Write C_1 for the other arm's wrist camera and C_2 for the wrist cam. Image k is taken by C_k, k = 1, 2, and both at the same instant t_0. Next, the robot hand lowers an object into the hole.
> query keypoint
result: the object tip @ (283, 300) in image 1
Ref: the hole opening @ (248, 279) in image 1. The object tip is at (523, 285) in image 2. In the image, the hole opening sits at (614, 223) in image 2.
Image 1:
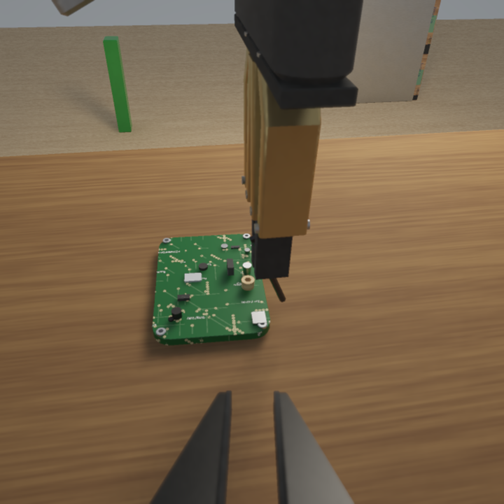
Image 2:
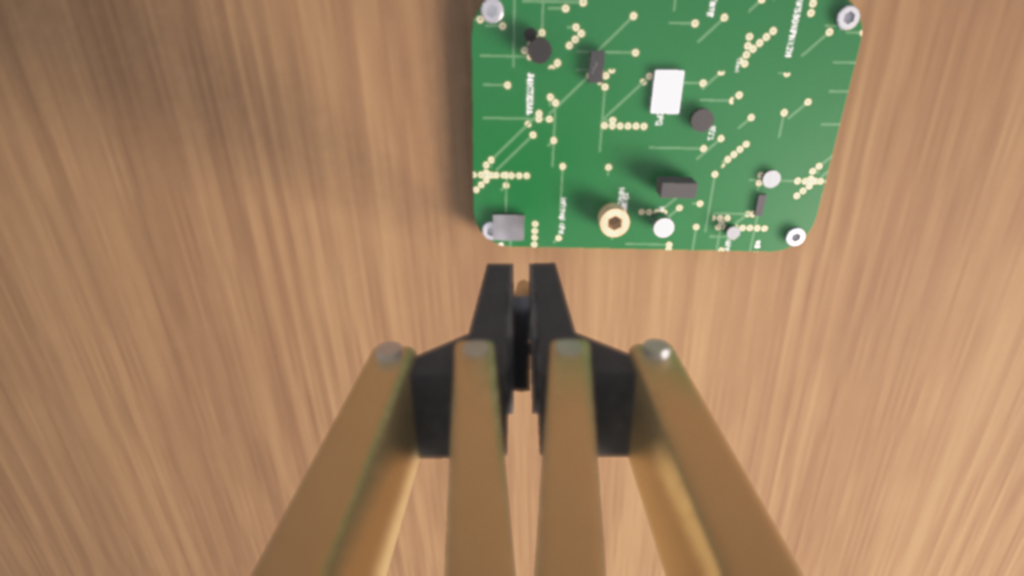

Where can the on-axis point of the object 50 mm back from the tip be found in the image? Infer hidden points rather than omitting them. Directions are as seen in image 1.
(254, 239)
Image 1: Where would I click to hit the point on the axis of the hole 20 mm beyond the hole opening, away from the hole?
(248, 255)
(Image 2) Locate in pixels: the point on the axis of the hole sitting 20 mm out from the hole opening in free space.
(626, 249)
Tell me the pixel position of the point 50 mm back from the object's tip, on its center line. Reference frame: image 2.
(521, 304)
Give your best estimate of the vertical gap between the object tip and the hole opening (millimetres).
4 mm
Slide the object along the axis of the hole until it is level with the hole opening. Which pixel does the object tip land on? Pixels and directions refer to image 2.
(523, 279)
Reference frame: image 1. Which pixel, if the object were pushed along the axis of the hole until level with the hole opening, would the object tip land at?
(282, 305)
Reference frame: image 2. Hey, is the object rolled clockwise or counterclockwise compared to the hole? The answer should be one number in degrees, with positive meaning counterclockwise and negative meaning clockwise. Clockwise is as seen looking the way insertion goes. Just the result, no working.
2.0
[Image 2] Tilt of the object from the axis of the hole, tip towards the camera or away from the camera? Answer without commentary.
Away
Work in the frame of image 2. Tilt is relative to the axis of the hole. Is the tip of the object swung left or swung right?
It's swung left.
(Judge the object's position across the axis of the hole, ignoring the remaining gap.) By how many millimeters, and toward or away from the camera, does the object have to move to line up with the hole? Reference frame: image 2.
12 mm toward the camera.
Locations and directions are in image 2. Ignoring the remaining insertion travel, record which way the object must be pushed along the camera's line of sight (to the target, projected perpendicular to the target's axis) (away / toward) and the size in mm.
Toward, 12 mm
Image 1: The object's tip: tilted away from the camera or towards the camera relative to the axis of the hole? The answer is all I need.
Away
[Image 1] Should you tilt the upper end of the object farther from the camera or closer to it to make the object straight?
farther
